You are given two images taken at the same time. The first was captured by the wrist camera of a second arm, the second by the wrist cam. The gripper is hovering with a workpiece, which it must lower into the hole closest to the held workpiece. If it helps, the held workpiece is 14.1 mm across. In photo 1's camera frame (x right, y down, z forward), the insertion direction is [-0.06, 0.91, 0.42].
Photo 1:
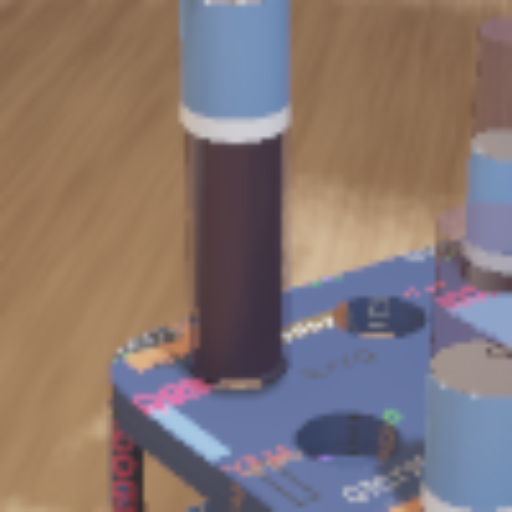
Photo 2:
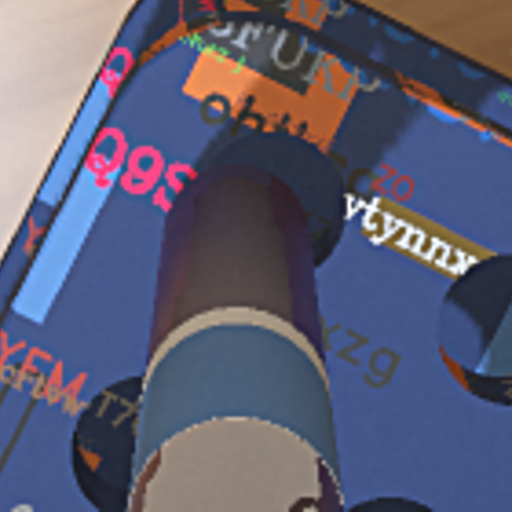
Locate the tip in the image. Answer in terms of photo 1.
[239, 365]

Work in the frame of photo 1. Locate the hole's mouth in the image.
[238, 363]

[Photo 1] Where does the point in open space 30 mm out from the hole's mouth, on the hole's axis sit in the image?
[240, 175]

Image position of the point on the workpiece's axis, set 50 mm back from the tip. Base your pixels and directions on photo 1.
[234, 40]

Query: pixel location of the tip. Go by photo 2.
[236, 234]

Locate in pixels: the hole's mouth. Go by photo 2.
[271, 207]

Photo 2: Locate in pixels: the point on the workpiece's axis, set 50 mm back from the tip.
[236, 473]

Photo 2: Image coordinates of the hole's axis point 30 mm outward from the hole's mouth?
[291, 324]

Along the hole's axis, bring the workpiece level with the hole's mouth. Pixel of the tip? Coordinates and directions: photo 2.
[235, 228]

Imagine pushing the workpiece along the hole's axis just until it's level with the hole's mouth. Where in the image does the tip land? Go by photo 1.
[239, 376]

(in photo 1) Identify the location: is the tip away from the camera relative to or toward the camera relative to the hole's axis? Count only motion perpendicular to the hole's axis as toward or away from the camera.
Toward

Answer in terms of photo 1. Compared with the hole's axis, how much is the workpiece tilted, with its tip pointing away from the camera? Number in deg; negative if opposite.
2

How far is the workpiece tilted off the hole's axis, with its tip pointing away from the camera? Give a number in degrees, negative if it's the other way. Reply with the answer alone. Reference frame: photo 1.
2

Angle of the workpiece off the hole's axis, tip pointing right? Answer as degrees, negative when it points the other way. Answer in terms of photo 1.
1

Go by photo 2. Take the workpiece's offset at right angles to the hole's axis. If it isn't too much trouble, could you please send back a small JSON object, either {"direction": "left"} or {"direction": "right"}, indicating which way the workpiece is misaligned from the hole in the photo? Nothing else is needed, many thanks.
{"direction": "left"}
